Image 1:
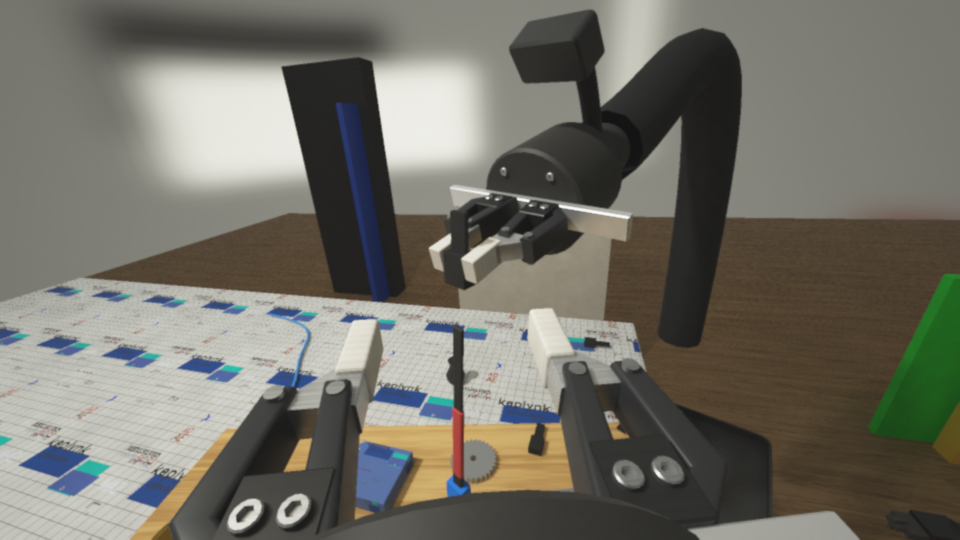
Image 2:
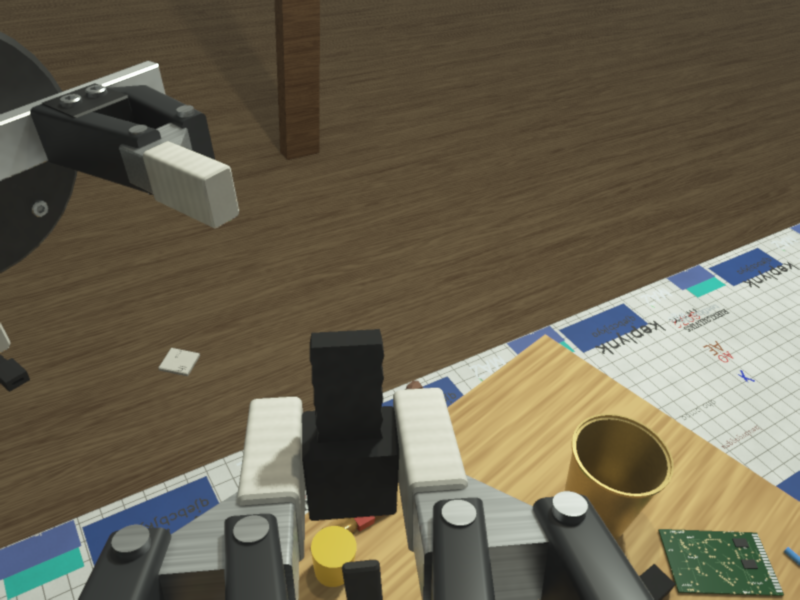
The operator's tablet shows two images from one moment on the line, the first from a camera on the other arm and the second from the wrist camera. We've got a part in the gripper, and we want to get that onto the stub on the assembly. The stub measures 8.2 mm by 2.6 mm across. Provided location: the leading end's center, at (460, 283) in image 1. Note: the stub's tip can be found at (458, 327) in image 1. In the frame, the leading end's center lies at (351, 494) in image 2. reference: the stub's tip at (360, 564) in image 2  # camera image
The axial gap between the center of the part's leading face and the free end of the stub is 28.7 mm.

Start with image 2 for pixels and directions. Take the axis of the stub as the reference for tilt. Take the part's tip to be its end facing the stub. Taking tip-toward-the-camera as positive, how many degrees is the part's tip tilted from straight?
-2.1 degrees
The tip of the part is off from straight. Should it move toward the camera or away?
toward
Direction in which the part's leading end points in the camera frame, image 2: [-0.02, 0.73, 0.69]
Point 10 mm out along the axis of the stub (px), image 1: (458, 313)
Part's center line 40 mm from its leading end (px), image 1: (459, 213)
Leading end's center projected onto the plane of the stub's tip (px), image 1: (460, 326)
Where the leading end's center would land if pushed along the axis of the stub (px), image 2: (361, 571)
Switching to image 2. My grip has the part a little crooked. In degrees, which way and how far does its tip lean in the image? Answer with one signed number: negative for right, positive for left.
2.7°
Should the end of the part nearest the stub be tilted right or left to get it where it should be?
right
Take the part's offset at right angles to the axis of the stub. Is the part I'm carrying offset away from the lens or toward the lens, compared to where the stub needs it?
It's offset toward the lens.
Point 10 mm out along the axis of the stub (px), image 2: (357, 540)
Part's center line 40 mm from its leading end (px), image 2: (346, 342)
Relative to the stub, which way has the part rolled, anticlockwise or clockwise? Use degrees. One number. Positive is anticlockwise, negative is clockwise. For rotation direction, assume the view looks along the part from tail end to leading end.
0.0
